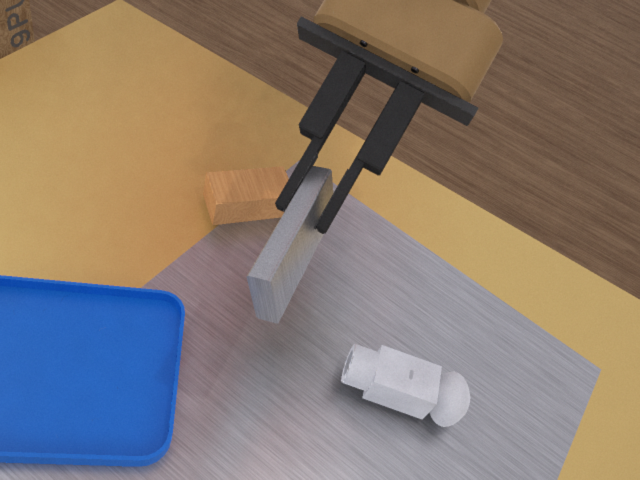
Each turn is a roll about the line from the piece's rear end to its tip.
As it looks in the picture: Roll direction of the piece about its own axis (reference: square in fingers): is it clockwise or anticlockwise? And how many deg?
19 degrees anticlockwise
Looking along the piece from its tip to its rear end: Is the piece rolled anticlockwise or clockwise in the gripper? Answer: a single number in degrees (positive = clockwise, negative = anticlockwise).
-19
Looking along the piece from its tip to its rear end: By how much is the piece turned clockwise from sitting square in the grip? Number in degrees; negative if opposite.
-19
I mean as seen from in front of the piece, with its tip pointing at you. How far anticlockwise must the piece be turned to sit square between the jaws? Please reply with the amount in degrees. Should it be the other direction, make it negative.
-19
